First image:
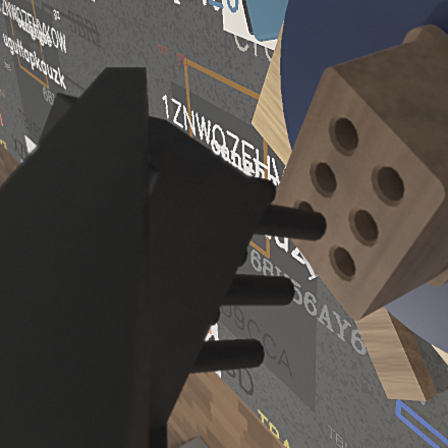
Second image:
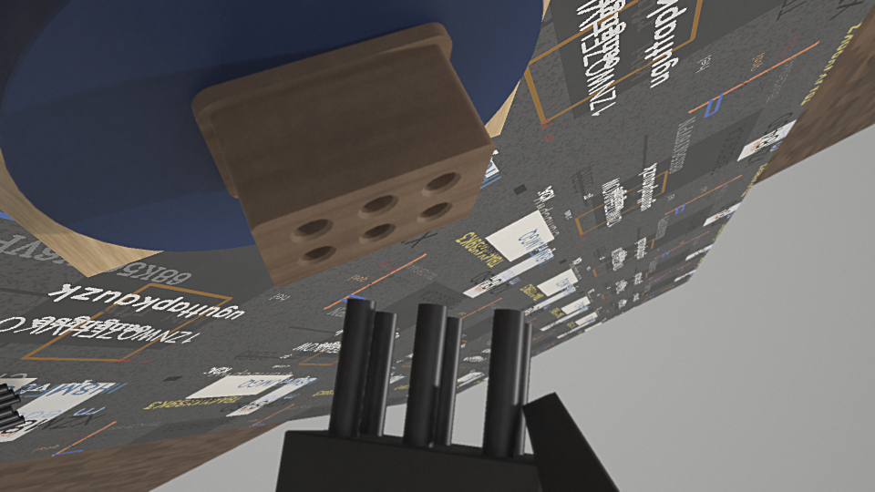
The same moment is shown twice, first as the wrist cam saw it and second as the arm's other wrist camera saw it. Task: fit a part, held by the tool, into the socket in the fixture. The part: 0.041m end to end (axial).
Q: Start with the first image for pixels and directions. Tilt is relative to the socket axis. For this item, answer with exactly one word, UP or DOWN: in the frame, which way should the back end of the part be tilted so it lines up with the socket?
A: DOWN

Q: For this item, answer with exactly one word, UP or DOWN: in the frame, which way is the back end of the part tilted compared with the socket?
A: UP

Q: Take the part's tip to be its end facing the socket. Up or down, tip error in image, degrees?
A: Down 18°

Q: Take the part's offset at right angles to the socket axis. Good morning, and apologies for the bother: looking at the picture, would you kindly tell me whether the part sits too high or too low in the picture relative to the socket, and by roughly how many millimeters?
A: Too low, by 5 mm

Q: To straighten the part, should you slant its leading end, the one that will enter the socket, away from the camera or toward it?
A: toward

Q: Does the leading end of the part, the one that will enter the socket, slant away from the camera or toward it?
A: away

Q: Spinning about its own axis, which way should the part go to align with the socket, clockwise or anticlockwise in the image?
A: It should go clockwise.

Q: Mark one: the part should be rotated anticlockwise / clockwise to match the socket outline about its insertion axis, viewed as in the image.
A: clockwise

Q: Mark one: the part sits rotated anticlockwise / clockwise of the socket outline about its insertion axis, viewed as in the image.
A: anticlockwise
